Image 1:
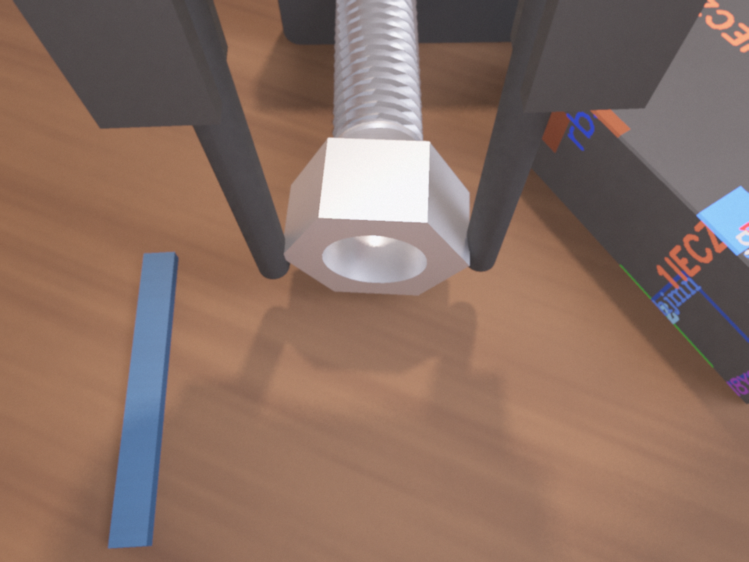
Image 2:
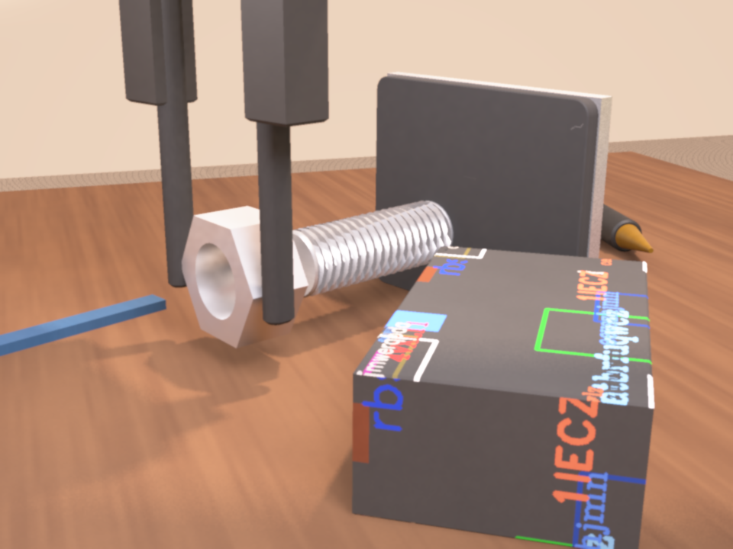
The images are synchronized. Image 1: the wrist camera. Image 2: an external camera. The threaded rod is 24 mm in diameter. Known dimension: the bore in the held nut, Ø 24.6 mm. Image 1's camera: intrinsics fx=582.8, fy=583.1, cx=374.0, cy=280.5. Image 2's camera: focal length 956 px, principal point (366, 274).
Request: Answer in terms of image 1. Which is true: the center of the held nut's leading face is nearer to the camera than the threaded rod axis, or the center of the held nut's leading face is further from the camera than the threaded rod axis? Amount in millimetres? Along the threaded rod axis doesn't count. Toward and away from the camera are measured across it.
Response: nearer, 0.9 mm
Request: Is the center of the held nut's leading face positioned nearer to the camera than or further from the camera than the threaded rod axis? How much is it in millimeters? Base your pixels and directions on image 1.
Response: nearer, 0.9 mm
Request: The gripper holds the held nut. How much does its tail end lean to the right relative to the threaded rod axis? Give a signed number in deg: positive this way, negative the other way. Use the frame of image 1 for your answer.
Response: -4.2
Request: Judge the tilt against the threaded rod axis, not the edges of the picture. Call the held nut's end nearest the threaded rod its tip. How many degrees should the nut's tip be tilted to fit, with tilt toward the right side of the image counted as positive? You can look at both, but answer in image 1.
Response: -4.2°
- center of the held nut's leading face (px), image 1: (379, 187)
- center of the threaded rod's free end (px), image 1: (378, 154)
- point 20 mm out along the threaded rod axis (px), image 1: (379, 222)
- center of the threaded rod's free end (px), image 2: (294, 265)
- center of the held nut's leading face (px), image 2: (269, 269)
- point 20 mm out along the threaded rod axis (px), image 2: (245, 277)
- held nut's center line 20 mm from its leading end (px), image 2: (216, 281)
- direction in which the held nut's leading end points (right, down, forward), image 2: [0.78, -0.19, 0.60]
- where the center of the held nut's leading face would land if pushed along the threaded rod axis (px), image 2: (294, 262)
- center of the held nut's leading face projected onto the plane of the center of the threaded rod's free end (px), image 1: (379, 152)
